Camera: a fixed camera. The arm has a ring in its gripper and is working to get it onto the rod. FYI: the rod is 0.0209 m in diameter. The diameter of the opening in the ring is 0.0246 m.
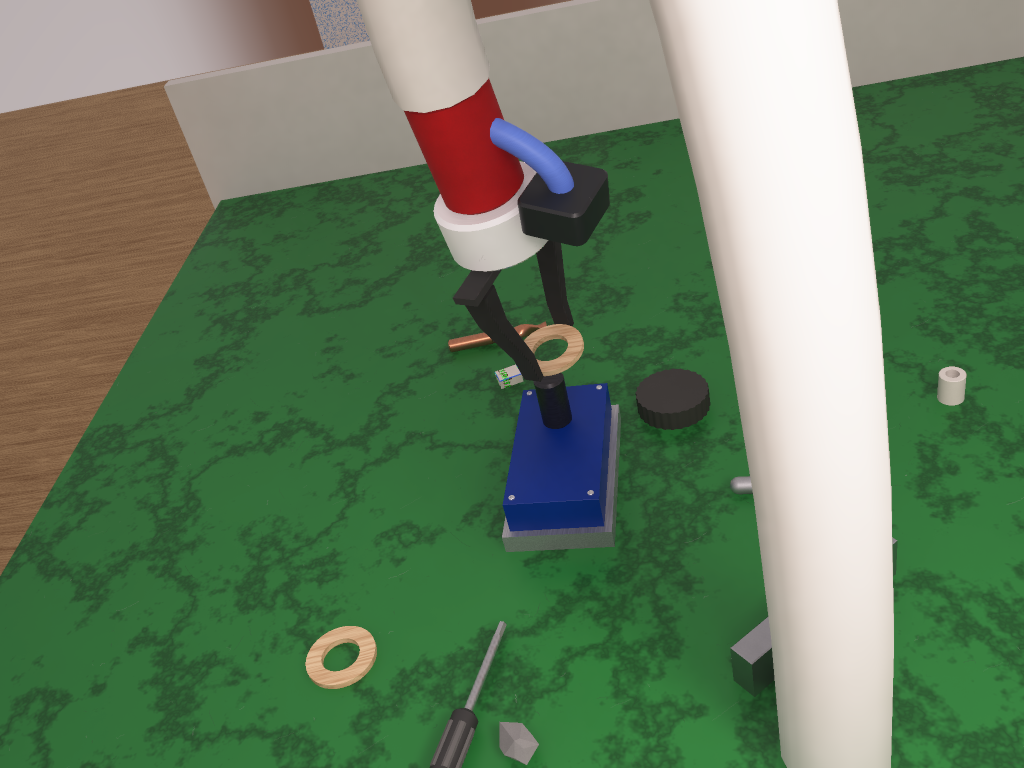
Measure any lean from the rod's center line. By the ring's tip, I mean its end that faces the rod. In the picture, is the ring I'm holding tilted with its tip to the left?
No

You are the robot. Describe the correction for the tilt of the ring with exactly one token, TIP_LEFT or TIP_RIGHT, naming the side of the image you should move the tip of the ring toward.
TIP_LEFT

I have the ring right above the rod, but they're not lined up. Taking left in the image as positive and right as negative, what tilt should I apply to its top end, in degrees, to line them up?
-7°

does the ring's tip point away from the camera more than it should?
yes

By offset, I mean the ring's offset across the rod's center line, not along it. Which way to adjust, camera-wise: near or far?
Far.

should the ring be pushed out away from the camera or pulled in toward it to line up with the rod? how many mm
pushed out away from the camera, 4 mm

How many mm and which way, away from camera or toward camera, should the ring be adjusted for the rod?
4 mm away from the camera.

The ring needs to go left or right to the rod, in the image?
Left

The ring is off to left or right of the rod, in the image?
Right

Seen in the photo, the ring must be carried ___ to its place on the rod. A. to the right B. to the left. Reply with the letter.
B
